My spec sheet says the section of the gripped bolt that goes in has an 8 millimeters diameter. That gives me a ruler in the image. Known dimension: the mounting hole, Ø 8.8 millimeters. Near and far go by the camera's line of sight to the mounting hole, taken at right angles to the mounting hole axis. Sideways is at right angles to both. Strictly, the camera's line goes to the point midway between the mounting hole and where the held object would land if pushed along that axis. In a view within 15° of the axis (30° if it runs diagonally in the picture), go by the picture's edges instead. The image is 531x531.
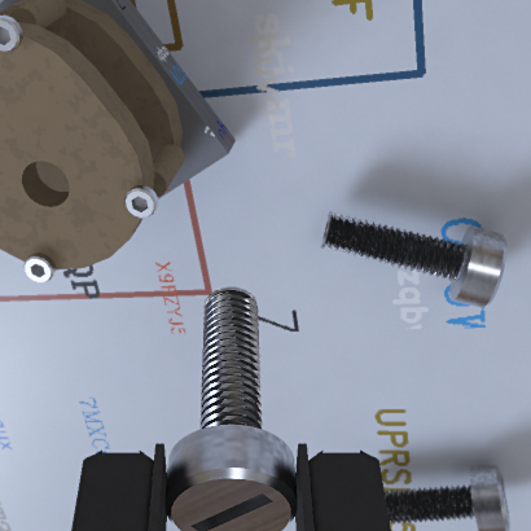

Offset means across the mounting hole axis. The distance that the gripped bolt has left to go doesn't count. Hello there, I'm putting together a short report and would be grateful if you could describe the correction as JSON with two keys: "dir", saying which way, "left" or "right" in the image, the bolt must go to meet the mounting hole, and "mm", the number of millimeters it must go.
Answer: {"dir": "left", "mm": 35.0}

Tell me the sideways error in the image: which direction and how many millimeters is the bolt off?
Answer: Right, 35.0 mm

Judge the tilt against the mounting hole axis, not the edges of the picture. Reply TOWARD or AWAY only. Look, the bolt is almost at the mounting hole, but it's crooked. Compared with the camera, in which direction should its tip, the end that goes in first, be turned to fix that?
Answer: AWAY

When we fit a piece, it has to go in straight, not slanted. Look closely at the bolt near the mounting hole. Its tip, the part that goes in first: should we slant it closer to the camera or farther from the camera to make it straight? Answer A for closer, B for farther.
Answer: B

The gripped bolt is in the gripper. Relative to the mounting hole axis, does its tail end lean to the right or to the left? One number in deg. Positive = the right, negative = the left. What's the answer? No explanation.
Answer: +15
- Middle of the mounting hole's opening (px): (45, 184)
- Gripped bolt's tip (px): (231, 305)
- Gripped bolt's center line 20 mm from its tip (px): (231, 414)
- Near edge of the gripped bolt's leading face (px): (244, 288)
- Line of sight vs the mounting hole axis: 35°
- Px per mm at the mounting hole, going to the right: 5.9
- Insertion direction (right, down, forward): [0.20, -0.47, 0.86]

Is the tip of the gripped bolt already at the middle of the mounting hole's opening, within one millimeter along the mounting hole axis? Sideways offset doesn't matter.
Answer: No
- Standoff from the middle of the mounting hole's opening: 22.3 mm
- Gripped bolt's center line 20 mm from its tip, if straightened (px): (199, 392)
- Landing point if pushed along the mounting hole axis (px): (257, 233)
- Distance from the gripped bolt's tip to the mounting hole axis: 38.0 mm
